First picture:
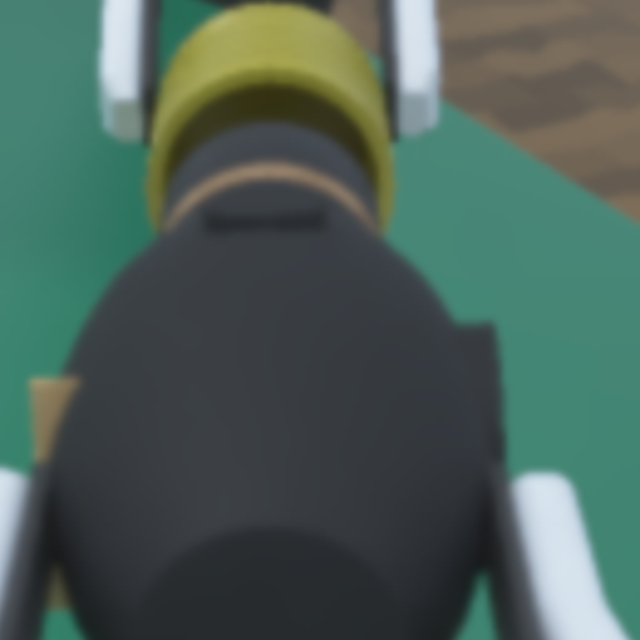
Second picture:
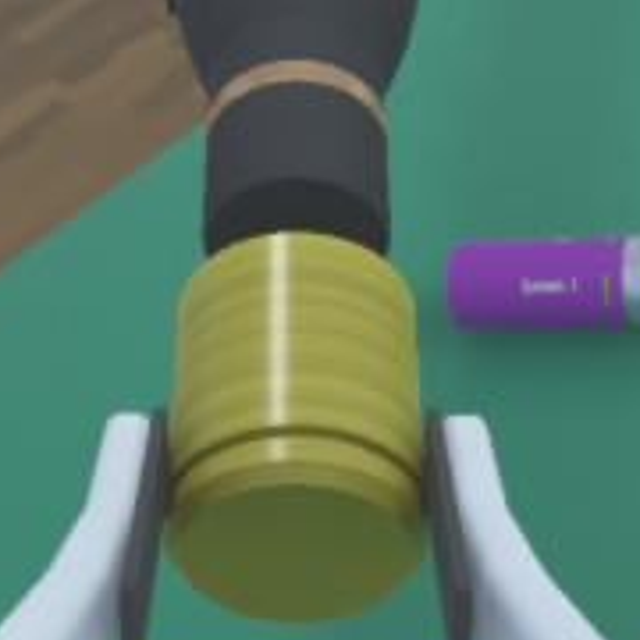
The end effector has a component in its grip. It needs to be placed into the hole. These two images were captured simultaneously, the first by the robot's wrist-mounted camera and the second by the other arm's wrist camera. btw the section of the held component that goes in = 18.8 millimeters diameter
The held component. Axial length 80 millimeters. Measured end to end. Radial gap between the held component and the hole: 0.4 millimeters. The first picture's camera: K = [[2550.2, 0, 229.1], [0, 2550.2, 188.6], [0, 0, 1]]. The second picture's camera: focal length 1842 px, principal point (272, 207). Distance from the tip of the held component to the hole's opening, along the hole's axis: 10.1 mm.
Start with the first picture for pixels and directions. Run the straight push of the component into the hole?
Yes. It's lined up and straight, so push it straight in.
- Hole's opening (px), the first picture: (270, 188)
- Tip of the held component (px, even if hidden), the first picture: (270, 226)
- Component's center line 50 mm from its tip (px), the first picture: (269, 450)
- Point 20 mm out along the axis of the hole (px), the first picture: (270, 258)
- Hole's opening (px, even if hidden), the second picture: (296, 317)
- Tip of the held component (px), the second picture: (296, 244)
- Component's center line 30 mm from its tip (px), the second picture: (296, 52)
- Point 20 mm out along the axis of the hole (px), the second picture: (296, 173)
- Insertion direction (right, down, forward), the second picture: [-0.01, 0.69, -0.72]
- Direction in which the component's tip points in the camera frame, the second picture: [-0.01, 0.69, -0.72]
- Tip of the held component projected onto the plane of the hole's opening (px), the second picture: (296, 319)
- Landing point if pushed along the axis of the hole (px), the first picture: (270, 192)
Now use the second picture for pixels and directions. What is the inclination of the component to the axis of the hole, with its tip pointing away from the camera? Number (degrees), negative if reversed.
0
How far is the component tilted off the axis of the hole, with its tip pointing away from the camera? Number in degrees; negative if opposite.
0
